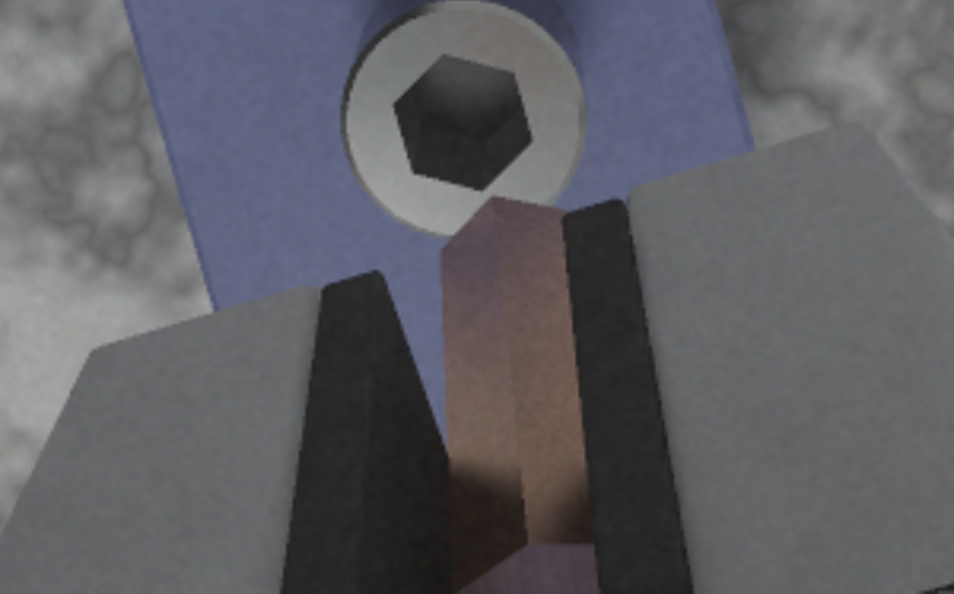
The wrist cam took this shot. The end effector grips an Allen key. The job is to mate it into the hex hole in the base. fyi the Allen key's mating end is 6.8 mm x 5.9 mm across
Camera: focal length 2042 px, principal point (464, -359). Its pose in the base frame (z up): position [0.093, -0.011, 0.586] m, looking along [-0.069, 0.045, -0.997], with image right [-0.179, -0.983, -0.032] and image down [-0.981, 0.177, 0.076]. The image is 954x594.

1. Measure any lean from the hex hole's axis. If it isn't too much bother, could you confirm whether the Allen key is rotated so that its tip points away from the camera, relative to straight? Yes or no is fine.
No
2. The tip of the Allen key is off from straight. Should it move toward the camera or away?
away
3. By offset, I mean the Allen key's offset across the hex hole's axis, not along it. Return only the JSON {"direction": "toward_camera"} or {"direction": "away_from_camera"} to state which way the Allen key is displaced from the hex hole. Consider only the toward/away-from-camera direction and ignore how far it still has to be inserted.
{"direction": "away_from_camera"}
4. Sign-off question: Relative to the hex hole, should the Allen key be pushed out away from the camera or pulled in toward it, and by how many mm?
In toward the camera, 0.9 mm
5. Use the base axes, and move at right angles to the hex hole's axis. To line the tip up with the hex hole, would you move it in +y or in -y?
+y
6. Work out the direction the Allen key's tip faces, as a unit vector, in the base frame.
[0.05, 0.05, -1.00]
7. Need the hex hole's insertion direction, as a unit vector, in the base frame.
[0.00, 0.00, -1.00]
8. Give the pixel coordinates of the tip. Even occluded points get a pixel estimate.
(514, 261)
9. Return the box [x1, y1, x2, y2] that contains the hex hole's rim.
[394, 56, 531, 189]
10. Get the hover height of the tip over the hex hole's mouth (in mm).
16.3 mm
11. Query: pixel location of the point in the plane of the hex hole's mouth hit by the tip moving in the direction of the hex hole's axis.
(517, 144)
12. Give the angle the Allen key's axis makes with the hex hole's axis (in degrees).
4°
